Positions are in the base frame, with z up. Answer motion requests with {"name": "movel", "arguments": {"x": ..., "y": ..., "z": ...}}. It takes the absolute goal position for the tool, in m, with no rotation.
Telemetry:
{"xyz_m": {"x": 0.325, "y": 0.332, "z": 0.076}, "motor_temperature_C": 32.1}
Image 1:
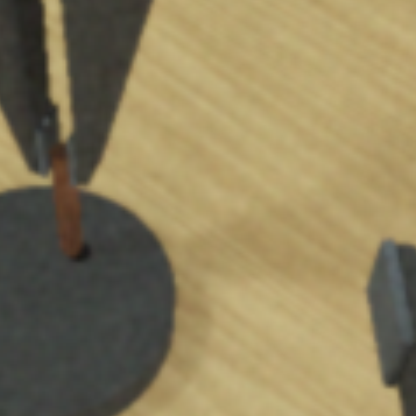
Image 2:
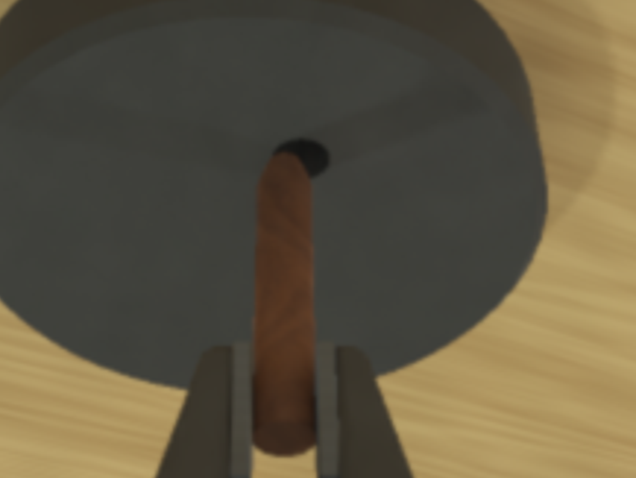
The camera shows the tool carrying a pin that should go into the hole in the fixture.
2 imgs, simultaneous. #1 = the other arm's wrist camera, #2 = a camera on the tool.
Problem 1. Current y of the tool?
0.332
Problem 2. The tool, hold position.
{"name": "movel", "arguments": {"x": 0.325, "y": 0.332, "z": 0.076}}
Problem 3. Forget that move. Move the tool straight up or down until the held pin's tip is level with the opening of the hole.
{"name": "movel", "arguments": {"x": 0.325, "y": 0.332, "z": 0.076}}
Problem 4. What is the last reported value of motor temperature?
32.1 C
